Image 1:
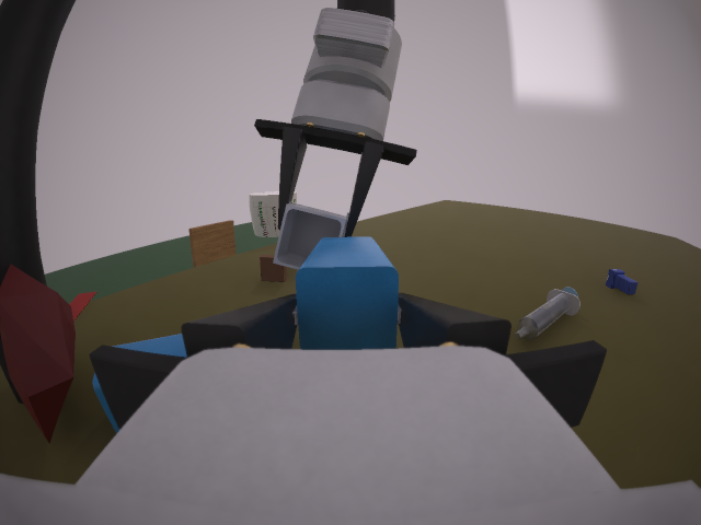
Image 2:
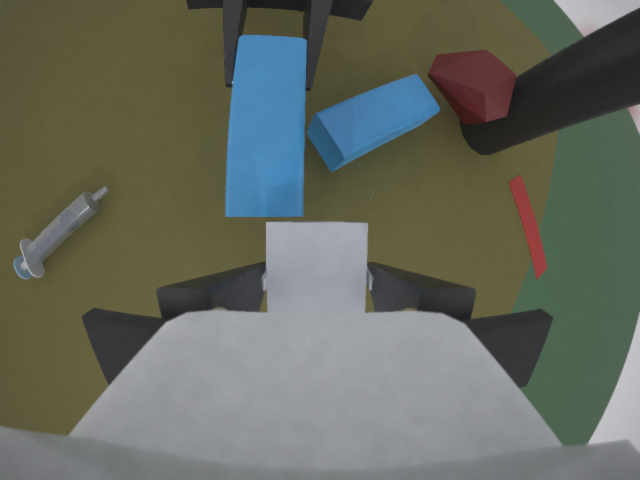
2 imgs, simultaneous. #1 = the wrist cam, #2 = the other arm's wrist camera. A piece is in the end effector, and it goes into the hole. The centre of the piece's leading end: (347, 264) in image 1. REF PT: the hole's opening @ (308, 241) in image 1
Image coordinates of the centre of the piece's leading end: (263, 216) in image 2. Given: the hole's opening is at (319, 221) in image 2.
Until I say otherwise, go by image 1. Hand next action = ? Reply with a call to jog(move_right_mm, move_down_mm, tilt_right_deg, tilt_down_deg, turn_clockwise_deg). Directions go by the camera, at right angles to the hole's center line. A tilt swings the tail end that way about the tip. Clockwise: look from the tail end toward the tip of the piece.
jog(-23.5, -13.8, 0, 0, 16)
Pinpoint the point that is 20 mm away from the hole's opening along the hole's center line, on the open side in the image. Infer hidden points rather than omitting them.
(304, 246)
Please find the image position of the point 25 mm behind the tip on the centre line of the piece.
(347, 273)
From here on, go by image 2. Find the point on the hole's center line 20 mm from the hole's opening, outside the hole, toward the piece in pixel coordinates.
(319, 175)
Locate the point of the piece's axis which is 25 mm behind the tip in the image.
(264, 163)
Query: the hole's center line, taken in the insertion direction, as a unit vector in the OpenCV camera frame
[-0.01, 1.00, 0.08]
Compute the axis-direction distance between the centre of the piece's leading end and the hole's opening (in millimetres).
2.3
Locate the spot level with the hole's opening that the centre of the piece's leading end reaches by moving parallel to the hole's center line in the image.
(263, 221)
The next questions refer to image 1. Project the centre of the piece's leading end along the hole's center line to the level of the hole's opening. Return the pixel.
(347, 263)
